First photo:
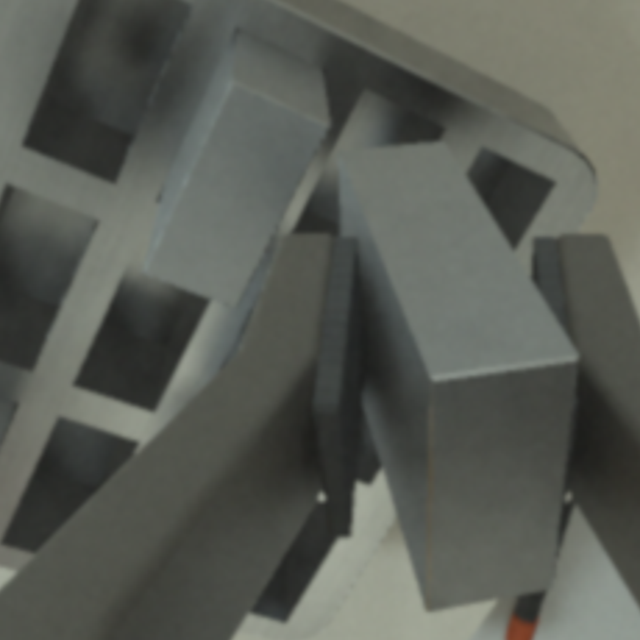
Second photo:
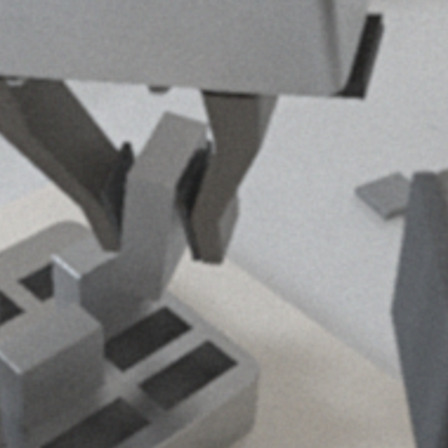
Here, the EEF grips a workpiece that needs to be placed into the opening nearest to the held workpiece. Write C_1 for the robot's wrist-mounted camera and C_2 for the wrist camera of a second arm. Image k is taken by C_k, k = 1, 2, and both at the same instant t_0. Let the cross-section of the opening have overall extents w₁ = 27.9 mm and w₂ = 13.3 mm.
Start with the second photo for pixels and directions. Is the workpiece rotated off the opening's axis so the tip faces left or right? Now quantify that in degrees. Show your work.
Tip at (155, 263)
30 mm back along its center line: (164, 186)
If it were straight, that would be at (156, 178)
The difference has a component of 8.5 px right
At about 3.79 px/mm, that's 8.5 / 3.79 = 2.2 mm
Its back end leans asin(2.2 / 30) = 4° that way, so its tip points left
=> left, 4 degrees

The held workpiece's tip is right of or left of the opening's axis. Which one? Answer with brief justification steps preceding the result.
Tip at (155, 263), opening at (144, 337)
Gap along the axis ≈ 26.9 mm
Pushed straight in, it lands at (154, 331)
Its miss has a component of 9.6 px right
Scale that way ≈ 3.38 px/mm
Offset = 9.6 / 3.38 = 2.8 mm
=> right

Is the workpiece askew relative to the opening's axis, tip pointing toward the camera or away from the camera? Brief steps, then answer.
Tip at (155, 263)
30 mm back along its center line: (164, 186)
If it were straight, that would be at (156, 178)
The difference has a component of 7.1 px toward the camera
At about 2.3 px/mm, that's 7.1 / 2.3 = 3.1 mm
Its back end leans asin(3.1 / 30) = 6° that way, so its tip points away from the camera
=> away

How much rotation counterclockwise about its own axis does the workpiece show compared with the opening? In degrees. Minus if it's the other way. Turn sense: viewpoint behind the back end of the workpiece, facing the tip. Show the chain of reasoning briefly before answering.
Across its tip, its midline runs from (134, 256) to (175, 270)
Matched to the opening, that would run from (141, 250) to (169, 276)
So it's rolled about 29° counterclockwise
=> 29

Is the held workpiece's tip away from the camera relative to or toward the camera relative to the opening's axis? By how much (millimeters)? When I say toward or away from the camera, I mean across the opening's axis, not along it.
away, 2.8 mm

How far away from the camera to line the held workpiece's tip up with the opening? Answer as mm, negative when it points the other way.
-2.8
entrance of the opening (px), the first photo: (362, 191)
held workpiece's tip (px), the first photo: (392, 247)
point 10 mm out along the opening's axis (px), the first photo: (367, 219)
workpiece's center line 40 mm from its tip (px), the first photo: (485, 465)
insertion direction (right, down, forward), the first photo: [-0.15, -0.46, 0.88]
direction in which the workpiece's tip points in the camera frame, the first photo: [-0.25, -0.51, 0.82]
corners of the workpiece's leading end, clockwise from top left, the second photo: (151, 225), (191, 238), (159, 303), (117, 289)
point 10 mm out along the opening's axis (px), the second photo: (144, 313)
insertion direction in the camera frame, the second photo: [-0.03, 0.78, 0.63]
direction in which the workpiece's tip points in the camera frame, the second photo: [-0.11, 0.70, 0.70]
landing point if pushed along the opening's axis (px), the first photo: (373, 167)
